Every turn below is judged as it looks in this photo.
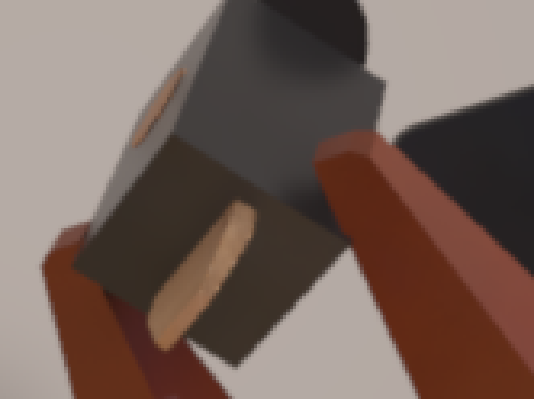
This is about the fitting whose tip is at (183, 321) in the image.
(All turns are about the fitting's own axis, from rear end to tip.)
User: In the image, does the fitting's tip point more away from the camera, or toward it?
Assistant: toward
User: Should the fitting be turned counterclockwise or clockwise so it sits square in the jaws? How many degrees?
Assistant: clockwise, 30°
